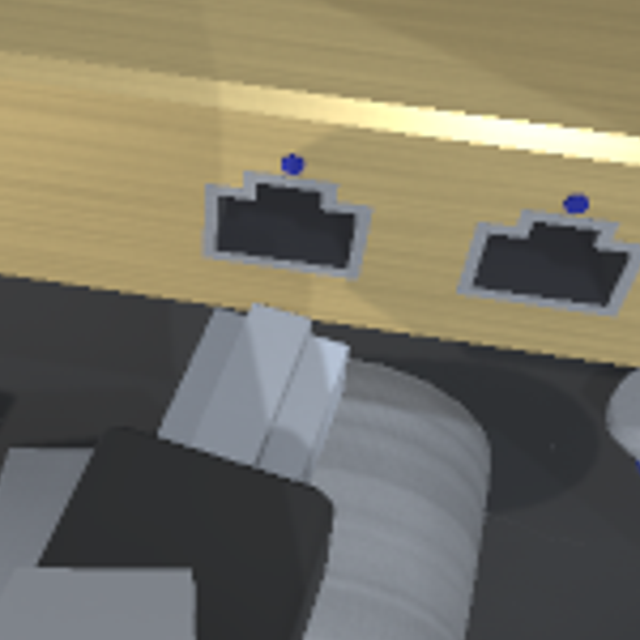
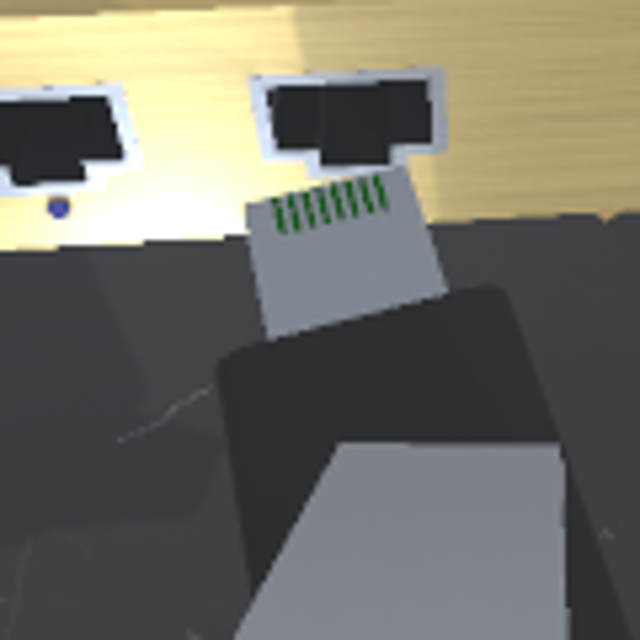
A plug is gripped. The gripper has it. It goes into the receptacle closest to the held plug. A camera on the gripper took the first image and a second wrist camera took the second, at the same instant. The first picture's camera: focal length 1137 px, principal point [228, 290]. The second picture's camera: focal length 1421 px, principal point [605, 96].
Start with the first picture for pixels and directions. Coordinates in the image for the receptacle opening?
[284, 233]
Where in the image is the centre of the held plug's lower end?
[281, 347]
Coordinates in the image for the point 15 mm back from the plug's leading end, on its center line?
[219, 496]
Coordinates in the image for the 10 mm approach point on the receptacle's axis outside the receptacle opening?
[270, 318]
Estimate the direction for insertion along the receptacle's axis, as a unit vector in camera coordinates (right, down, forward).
[0.15, -0.75, 0.64]
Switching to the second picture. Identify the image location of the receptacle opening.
[351, 115]
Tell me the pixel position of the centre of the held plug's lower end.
[331, 213]
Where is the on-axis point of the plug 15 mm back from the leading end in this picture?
[374, 378]
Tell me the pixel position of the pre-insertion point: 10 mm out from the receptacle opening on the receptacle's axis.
[350, 214]
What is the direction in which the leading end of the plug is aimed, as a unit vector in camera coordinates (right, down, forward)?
[-0.32, -0.65, 0.69]
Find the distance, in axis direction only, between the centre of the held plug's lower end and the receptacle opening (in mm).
11.4 mm
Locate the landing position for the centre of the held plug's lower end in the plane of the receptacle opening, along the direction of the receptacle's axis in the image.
[332, 99]
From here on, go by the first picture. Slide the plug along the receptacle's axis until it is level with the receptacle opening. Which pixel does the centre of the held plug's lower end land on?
[296, 249]
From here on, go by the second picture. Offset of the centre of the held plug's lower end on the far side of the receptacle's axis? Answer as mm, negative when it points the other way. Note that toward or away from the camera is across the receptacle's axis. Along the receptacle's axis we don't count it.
-1.8
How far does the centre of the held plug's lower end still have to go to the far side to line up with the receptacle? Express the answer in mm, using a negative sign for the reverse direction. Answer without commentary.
+1.8
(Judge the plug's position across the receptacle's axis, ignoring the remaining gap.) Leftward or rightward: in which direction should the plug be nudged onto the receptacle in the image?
Rightward
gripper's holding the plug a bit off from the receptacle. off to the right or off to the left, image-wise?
to the left
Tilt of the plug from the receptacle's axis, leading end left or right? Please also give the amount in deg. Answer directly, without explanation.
left, 11°
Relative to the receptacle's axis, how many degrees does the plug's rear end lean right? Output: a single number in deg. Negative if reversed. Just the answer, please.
+11
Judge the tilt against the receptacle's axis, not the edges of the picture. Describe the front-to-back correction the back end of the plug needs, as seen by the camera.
Leaning away from the camera
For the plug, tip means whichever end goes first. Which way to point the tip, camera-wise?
Toward the camera.
